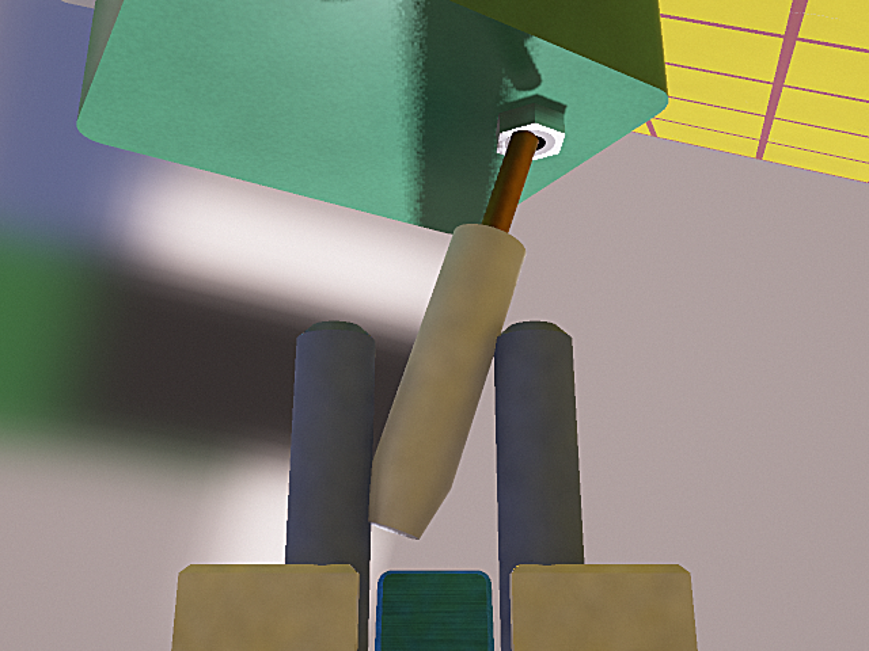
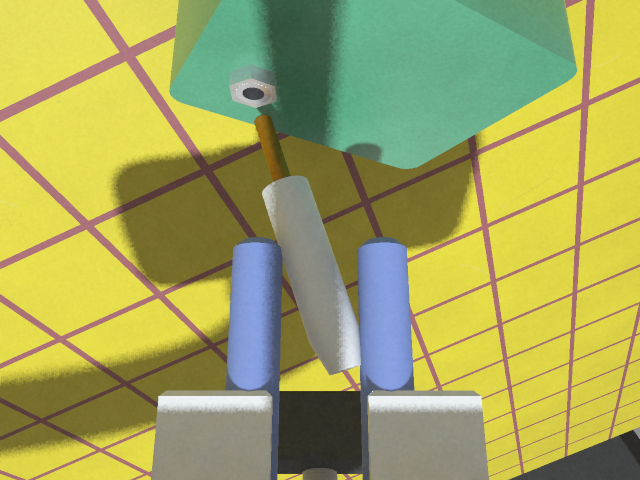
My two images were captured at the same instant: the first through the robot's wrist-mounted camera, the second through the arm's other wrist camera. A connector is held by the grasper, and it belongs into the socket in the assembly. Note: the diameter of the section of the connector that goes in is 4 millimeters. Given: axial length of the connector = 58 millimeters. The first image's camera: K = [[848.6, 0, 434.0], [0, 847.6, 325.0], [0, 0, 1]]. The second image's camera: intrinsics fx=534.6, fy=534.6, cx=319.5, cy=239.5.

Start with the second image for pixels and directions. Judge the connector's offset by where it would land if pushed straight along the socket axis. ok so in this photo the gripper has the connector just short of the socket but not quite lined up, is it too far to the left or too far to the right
too far to the right
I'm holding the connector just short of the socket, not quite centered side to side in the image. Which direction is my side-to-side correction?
Leftward.
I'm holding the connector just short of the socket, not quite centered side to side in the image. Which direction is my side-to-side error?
Rightward.
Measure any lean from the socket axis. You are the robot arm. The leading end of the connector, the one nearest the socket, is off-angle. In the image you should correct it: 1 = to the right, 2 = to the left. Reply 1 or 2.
1
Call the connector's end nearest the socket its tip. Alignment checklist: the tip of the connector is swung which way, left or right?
left
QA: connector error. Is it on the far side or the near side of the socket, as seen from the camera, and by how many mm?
Far side, 5.9 mm
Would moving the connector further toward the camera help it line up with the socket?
Yes
